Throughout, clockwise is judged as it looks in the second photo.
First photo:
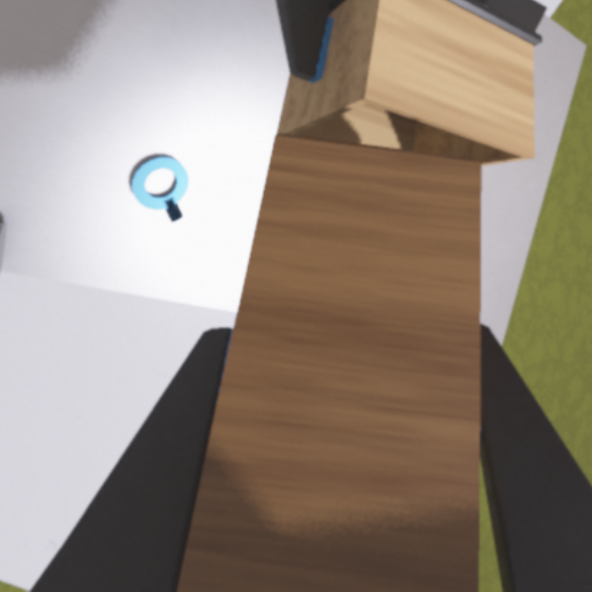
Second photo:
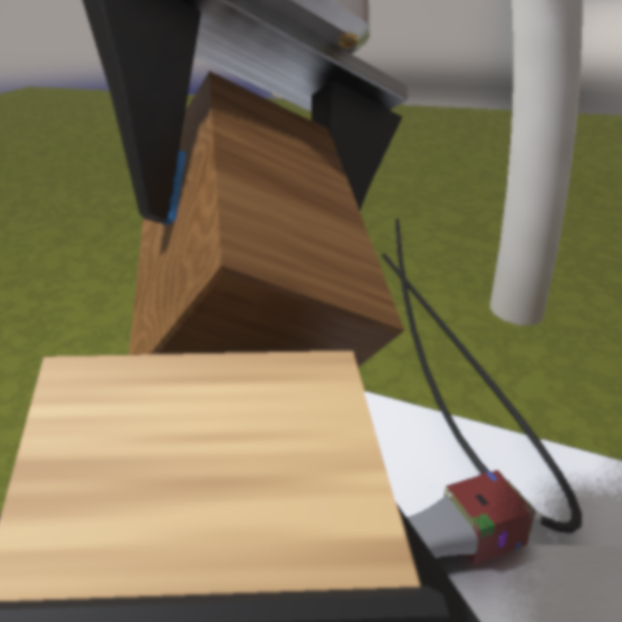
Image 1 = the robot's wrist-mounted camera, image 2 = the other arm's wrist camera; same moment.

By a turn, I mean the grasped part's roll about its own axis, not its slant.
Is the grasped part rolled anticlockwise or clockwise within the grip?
anticlockwise
